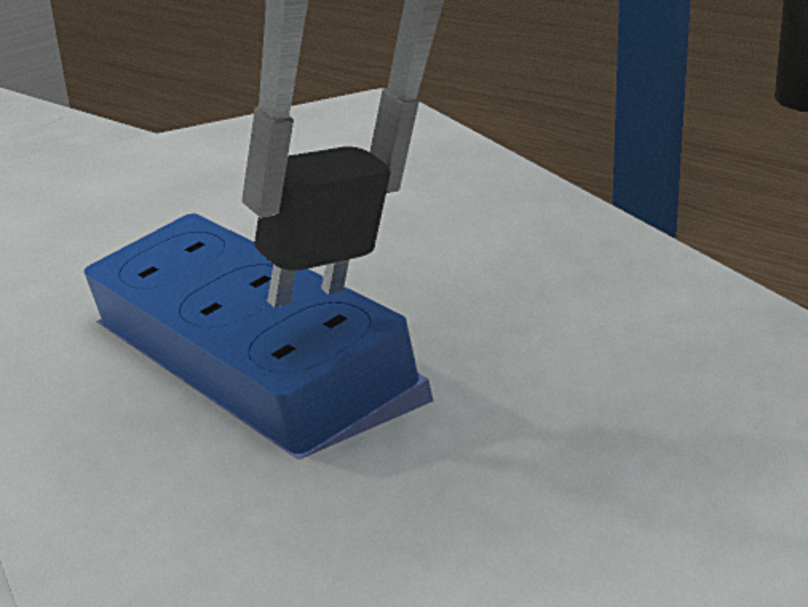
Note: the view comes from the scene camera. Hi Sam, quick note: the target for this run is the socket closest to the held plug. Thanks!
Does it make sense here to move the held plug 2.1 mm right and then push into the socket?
No. That move goes the wrong way. Swing the held plug's rear end 22° left and 4° to the far side, pivoting on its tip. Move the held plug 2.1 mm left. Then push it straight in.
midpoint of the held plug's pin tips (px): (305, 297)
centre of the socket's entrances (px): (309, 336)
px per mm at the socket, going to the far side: 1.5
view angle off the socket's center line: 59°
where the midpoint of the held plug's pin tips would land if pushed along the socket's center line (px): (315, 334)
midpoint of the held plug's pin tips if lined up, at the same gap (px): (299, 299)
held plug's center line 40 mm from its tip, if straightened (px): (276, 188)
